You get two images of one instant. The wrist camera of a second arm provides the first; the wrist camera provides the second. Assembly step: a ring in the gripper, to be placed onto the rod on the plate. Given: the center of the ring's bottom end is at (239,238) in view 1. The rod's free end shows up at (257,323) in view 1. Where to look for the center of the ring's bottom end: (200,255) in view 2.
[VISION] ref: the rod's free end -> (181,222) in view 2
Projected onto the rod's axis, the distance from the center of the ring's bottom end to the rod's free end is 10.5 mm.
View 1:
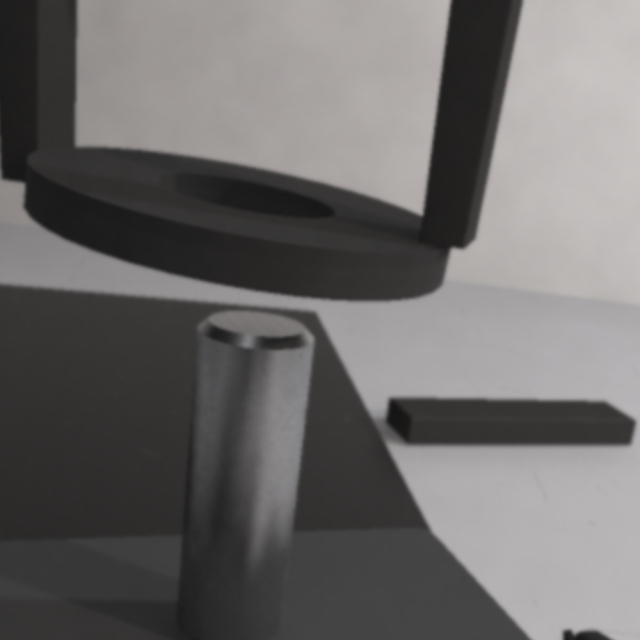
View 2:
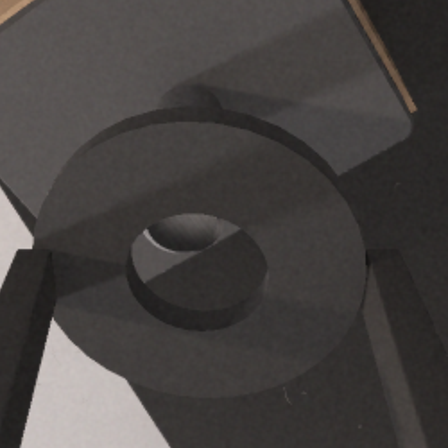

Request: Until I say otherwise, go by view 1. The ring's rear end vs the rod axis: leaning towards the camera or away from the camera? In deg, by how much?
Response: Towards, 1 deg
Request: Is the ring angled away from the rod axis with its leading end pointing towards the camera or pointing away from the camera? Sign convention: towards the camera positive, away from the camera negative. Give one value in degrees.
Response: -1
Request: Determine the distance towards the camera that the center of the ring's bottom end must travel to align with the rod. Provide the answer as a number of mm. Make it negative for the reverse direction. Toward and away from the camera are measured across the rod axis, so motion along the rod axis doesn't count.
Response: 1
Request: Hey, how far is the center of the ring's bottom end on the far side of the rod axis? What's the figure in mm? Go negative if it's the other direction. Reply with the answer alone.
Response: 1
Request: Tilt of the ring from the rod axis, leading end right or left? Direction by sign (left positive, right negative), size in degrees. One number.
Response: 4
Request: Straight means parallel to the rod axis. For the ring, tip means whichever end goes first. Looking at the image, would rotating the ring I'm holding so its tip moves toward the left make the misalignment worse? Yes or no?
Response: Yes
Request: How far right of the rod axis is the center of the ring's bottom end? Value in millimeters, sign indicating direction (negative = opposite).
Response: -3
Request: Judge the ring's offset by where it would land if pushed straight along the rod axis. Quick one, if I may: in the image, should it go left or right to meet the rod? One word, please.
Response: right
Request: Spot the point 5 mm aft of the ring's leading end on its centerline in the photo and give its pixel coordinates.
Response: (245,199)
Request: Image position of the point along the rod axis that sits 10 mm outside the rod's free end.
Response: (264,247)
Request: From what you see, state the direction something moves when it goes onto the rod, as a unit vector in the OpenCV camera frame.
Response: [-0.13, 0.92, 0.37]
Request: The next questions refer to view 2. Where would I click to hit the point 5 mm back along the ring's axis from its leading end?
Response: (197,273)
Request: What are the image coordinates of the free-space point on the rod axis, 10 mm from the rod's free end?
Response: (179,253)
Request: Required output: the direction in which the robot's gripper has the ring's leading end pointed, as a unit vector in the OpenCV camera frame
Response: [0.09, -0.56, 0.82]
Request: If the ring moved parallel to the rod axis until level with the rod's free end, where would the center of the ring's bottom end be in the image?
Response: (201,222)
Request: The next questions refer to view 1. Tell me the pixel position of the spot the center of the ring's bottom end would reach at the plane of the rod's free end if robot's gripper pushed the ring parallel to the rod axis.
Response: (232,318)
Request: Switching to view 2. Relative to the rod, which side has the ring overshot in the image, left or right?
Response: Right
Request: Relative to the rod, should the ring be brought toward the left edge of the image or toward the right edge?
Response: It should be brought toward the left edge.
